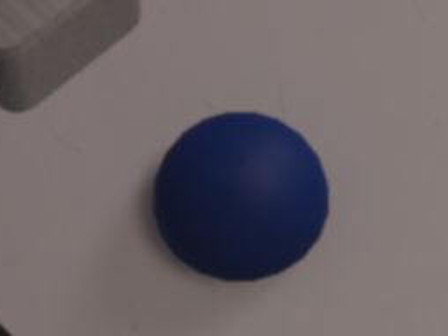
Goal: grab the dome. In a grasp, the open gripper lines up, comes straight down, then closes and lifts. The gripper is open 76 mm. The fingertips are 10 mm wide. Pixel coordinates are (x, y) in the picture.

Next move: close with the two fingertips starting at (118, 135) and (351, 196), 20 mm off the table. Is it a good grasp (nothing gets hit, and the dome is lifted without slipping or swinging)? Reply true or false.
false
